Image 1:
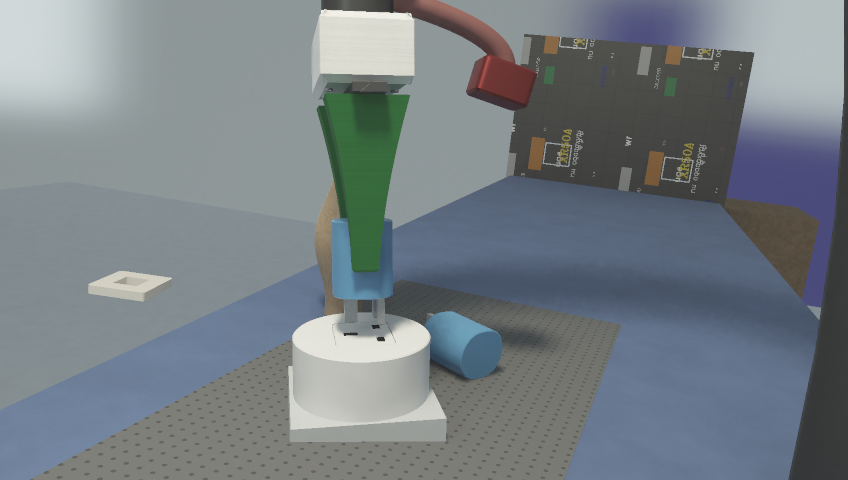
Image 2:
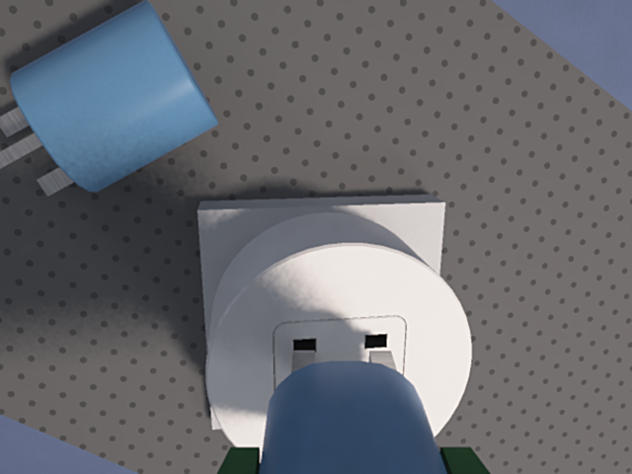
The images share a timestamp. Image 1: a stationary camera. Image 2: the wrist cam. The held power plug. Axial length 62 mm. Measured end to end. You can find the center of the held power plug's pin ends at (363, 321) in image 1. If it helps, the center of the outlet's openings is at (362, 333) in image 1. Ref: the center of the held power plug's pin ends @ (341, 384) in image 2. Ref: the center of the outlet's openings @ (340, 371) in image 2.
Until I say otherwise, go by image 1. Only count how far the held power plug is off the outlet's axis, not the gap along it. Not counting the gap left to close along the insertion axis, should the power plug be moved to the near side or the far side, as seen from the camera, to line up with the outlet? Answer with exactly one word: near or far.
near

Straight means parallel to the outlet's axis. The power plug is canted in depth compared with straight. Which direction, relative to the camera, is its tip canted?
Toward the camera

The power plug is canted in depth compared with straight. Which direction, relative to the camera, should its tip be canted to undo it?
Away from the camera

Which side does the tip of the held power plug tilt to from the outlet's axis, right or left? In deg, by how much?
1 degree right
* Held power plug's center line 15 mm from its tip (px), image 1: (362, 297)
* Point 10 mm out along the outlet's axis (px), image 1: (363, 318)
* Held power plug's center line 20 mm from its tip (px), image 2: (345, 428)
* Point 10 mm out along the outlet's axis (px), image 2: (346, 389)
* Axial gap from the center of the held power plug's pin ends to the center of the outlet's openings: 8 mm
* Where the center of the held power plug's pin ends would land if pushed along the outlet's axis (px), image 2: (336, 370)
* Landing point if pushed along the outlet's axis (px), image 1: (362, 332)

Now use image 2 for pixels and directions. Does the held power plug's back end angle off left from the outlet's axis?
Yes

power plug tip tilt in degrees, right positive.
7
